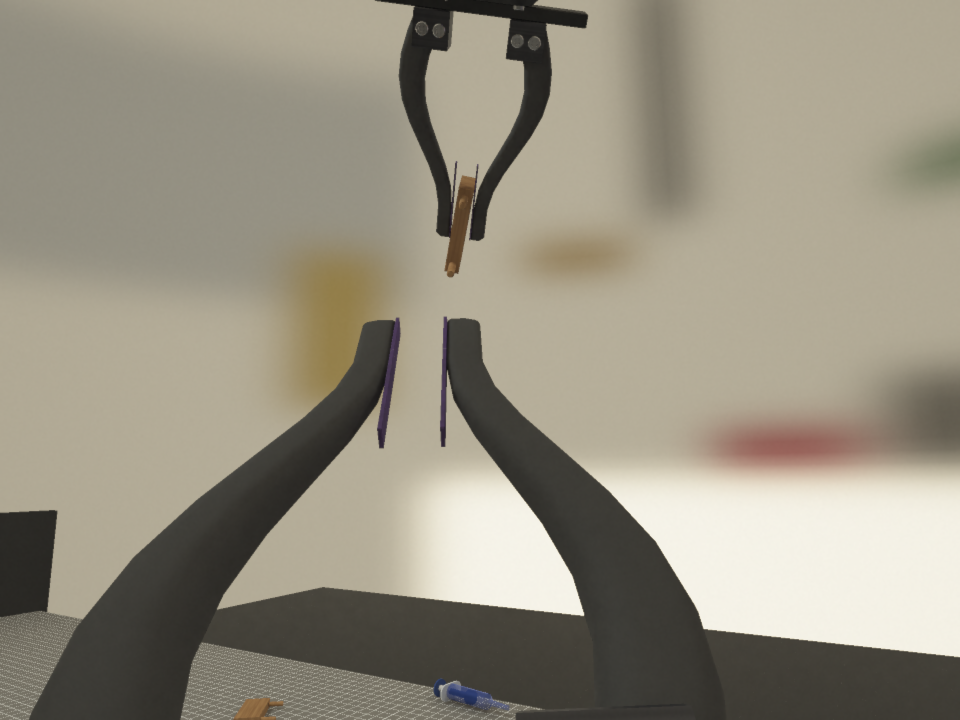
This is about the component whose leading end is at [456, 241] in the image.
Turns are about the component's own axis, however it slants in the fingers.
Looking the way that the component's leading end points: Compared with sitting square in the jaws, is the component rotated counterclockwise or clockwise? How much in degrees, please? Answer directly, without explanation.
5° counterclockwise
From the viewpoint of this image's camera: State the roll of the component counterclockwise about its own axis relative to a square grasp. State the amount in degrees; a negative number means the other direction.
-5
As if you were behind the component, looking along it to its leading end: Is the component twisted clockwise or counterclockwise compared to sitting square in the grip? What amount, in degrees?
5° counterclockwise
